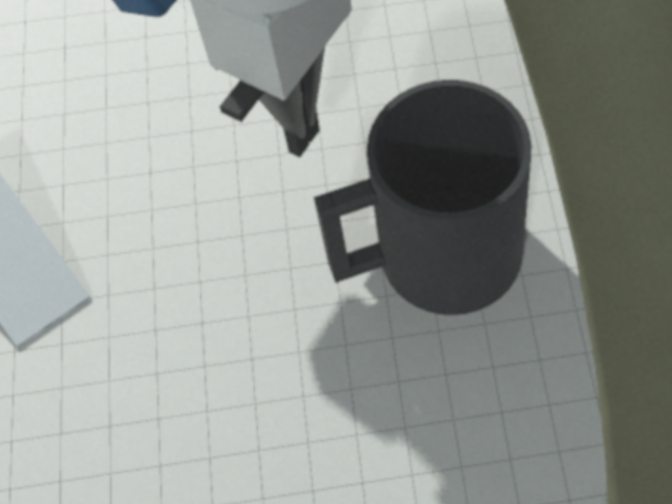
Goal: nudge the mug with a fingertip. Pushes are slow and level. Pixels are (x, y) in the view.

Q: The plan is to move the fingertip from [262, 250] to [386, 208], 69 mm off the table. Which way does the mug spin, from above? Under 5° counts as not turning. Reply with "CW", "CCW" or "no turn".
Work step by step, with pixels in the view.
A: In the view, it goes mostly right.
The center of mass is at [439, 212]. Projected to the push's height, it's at [438, 188].
The push's line passes through the center of mass.
Pushing right, through the center of mass, slides it with almost no turn.
Answer: no turn
